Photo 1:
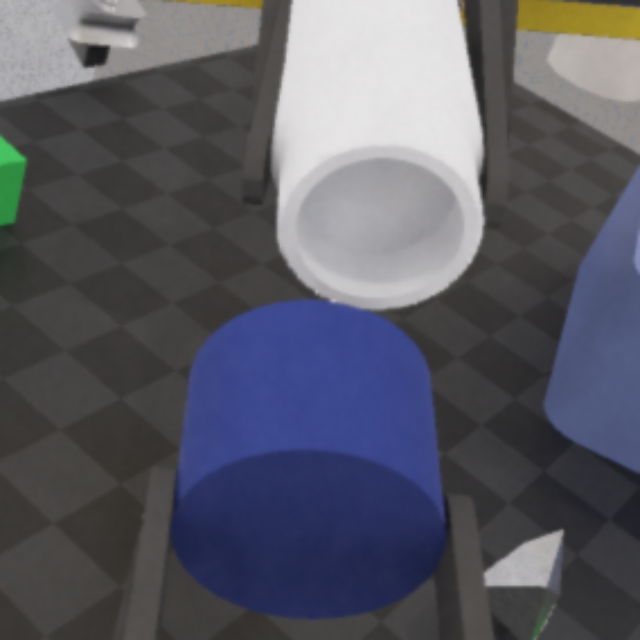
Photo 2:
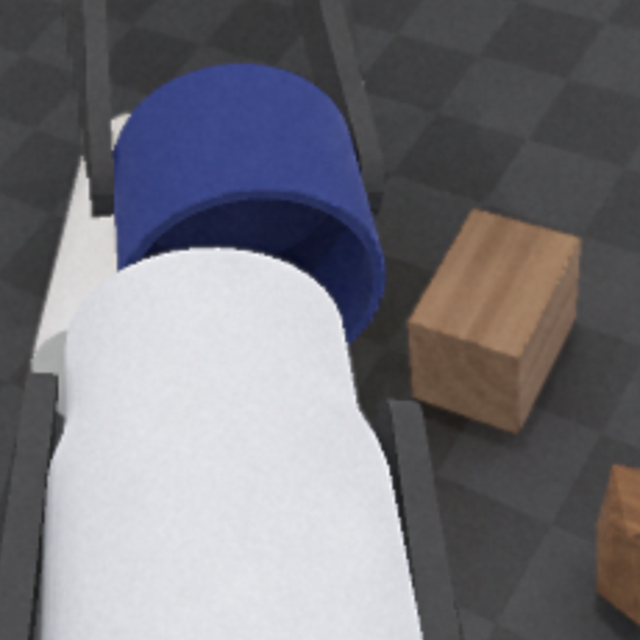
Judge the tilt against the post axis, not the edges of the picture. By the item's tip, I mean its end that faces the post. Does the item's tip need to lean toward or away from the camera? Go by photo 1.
It needs to lean away from the camera.
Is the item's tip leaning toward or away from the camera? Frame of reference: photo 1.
It's leaning toward the camera.
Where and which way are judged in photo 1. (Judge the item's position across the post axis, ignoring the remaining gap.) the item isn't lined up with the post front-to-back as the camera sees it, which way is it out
back, away from the camera
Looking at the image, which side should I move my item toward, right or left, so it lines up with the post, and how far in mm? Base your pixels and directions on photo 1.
Right, 11 mm
